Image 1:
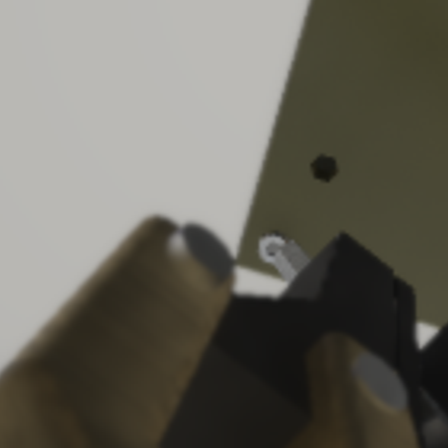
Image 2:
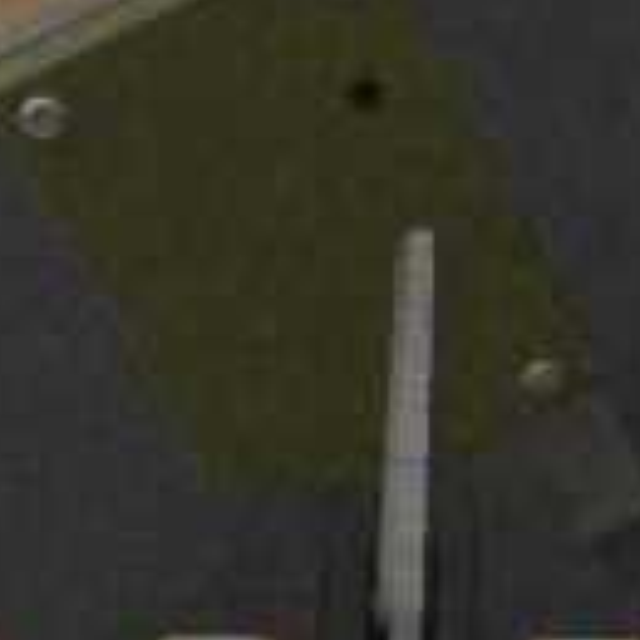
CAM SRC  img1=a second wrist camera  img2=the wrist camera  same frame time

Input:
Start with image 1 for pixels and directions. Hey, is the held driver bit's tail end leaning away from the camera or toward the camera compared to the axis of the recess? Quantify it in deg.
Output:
Toward, 13 degrees
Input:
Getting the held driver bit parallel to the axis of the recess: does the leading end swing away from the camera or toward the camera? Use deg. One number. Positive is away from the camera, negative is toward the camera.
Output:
-13
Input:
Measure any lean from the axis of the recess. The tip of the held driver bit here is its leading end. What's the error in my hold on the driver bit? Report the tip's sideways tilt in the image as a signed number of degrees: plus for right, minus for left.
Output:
-16°
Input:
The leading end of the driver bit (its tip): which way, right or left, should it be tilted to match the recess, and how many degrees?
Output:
Right, 16°
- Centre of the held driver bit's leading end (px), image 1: [289, 256]
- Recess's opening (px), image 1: [324, 168]
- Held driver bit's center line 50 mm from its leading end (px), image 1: [412, 415]
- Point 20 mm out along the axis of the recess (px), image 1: [308, 213]
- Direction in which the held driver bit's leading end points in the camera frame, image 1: [-0.26, -0.01, 0.96]
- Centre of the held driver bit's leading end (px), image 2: [421, 242]
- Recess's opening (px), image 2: [366, 96]
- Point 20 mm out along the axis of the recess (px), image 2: [389, 164]
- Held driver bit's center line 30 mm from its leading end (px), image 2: [410, 525]
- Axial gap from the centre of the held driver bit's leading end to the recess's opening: 37.3 mm
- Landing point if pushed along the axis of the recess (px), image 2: [372, 99]
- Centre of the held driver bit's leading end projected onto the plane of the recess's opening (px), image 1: [323, 163]
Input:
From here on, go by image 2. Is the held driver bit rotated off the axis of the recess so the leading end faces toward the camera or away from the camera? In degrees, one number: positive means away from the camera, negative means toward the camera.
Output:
-14
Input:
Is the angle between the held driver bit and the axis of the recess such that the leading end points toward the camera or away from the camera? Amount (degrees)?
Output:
Toward, 14 degrees
